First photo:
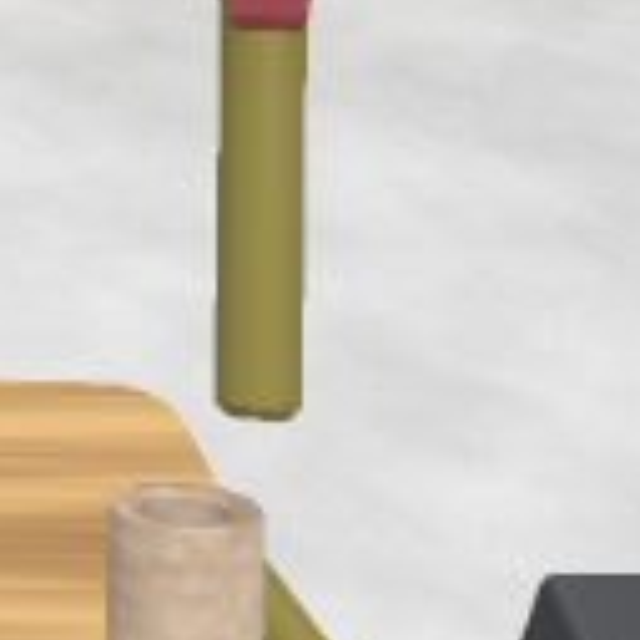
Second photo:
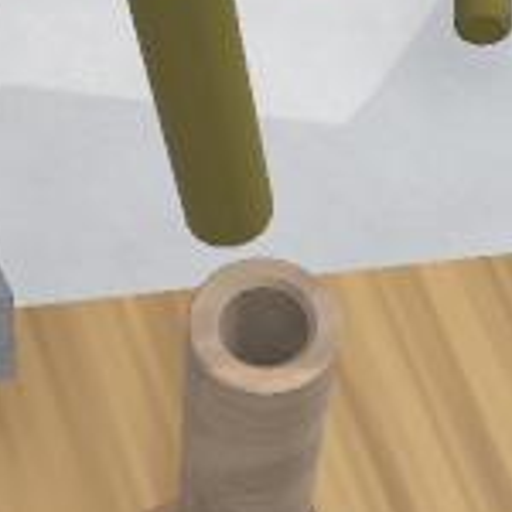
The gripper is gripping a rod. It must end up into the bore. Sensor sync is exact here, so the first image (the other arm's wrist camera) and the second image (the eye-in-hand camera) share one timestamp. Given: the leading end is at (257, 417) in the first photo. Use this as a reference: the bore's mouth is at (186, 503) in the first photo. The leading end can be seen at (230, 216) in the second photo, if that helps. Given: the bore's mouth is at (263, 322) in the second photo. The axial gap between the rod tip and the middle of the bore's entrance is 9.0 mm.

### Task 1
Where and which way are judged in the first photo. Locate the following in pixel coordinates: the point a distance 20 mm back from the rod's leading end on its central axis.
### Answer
(260, 232)
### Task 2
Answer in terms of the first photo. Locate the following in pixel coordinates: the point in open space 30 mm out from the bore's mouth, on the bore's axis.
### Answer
(191, 228)
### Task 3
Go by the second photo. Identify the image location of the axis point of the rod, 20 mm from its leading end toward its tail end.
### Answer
(204, 103)
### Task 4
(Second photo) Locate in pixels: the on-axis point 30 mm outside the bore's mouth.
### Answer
(280, 163)
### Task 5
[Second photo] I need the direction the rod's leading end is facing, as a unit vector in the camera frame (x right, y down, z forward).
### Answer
[0.15, 0.41, 0.90]
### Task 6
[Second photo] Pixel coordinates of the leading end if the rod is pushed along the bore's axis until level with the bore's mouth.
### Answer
(227, 261)
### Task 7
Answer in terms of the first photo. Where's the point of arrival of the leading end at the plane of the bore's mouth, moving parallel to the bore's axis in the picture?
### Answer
(255, 499)
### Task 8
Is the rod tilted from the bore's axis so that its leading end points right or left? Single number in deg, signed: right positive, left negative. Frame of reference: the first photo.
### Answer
0.2
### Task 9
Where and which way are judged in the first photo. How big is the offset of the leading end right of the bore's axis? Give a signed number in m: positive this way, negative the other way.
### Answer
0.0073
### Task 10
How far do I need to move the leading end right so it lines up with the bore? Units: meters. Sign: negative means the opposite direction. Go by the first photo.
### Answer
-0.0073
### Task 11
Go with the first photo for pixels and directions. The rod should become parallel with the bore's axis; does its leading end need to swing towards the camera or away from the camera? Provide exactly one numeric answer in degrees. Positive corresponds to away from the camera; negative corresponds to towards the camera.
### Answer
9.3
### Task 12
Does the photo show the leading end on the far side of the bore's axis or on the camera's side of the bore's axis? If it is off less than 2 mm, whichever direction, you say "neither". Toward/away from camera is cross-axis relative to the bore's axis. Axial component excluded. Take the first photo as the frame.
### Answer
far side
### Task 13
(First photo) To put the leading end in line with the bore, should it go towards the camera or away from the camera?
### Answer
towards
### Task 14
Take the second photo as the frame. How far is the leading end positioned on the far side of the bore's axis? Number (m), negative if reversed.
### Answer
0.0071
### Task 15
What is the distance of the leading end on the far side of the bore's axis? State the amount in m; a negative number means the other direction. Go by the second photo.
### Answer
0.0071
